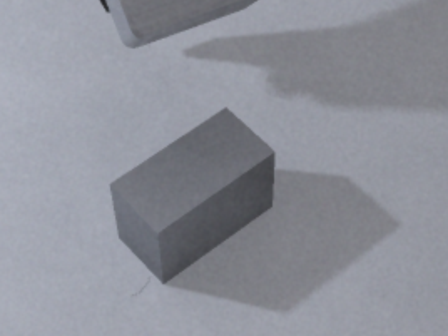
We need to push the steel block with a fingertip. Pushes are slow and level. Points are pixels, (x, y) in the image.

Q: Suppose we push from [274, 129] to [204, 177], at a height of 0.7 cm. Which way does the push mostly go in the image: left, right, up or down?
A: left

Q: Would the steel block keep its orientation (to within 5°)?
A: No
